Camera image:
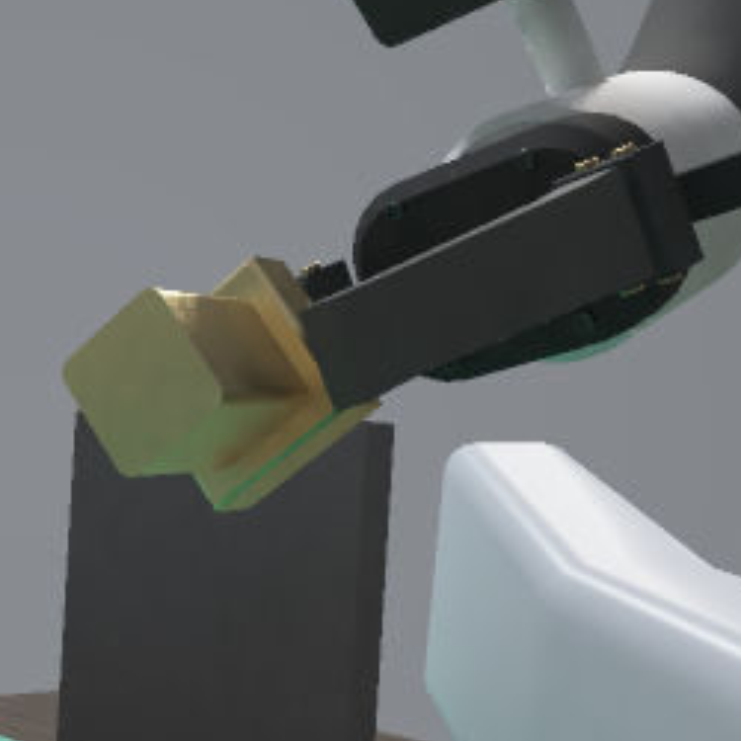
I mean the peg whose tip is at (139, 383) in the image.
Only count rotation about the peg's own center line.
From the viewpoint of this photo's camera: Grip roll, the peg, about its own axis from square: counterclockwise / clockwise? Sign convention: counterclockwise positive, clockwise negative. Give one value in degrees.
+22.7
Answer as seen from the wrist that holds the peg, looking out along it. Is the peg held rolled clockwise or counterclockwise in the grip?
Clockwise
